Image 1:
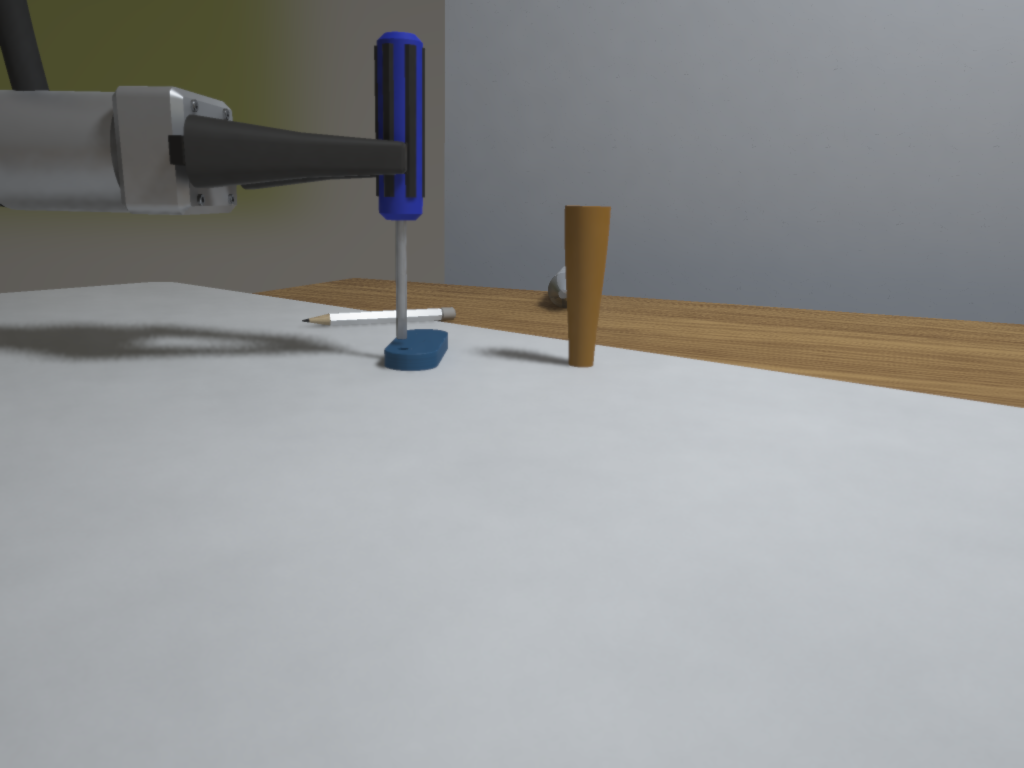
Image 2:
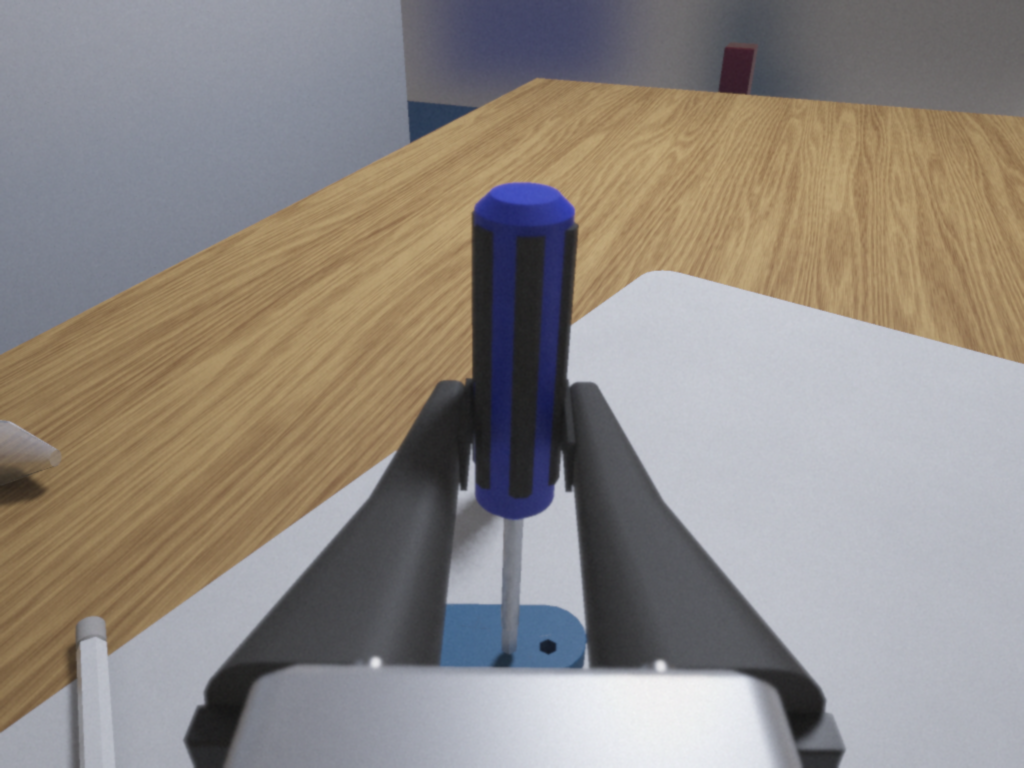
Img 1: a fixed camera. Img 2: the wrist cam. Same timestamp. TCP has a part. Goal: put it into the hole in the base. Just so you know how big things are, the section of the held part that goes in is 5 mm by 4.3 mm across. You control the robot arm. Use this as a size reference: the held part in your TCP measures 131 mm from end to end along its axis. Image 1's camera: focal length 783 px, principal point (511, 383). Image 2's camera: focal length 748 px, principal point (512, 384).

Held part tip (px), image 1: (401, 338)
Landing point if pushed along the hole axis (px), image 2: (508, 653)
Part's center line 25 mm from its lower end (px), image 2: (511, 585)

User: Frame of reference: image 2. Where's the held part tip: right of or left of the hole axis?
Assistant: Left

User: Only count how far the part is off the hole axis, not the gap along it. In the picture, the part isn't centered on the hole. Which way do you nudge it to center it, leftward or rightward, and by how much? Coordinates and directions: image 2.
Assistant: Rightward, 11 mm
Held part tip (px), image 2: (508, 647)
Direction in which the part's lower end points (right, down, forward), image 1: [-0.03, 0.97, 0.25]

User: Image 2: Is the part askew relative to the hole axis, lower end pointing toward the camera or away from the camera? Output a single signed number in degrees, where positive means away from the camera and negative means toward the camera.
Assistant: -0.5
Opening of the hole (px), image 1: (402, 348)

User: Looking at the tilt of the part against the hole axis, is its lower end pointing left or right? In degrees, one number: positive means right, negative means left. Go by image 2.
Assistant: -1.2
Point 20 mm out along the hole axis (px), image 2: (550, 598)
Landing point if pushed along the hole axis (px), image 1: (401, 344)
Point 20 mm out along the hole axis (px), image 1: (402, 304)

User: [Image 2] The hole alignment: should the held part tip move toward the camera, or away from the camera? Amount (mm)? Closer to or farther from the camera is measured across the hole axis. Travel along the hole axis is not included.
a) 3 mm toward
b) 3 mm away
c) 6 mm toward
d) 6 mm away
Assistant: b

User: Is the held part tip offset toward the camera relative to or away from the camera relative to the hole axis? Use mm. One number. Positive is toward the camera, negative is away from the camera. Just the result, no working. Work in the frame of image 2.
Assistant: +3
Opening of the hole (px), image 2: (548, 646)
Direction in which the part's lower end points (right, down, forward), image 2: [-0.03, 0.85, 0.53]
